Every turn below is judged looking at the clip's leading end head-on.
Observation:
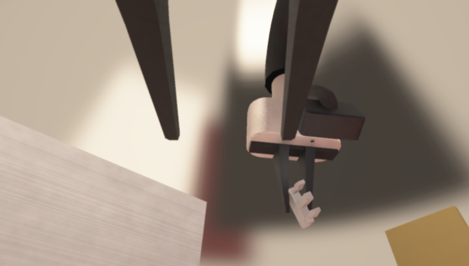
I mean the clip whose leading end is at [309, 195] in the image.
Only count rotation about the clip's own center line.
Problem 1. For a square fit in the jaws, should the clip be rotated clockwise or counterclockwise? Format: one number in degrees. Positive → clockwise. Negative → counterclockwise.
25
